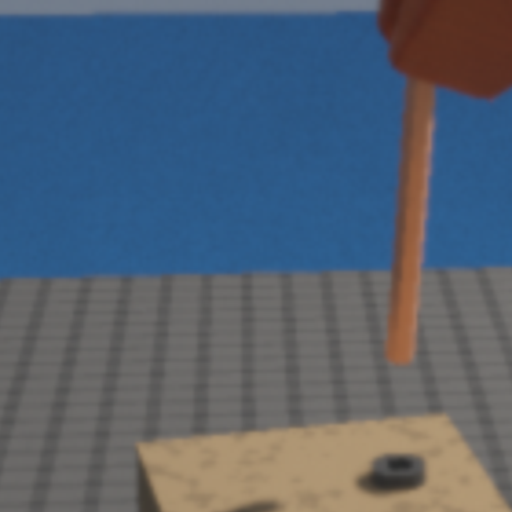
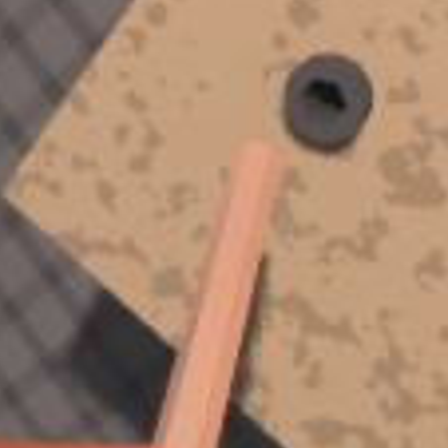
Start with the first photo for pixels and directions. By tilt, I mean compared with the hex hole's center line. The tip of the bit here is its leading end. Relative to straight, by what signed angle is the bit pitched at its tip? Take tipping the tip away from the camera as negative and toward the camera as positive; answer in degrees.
-18°
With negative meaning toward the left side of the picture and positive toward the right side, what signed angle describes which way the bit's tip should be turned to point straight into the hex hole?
+3°
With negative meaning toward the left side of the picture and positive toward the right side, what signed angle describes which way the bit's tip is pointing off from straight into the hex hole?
-3°
